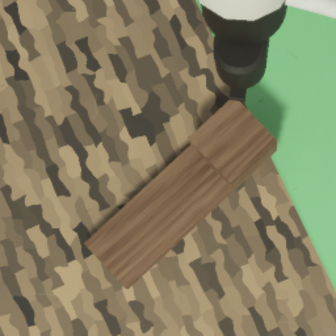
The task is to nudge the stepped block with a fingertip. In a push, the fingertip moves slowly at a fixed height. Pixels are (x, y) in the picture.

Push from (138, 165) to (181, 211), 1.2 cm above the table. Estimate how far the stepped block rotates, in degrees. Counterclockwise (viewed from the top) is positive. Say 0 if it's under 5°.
28
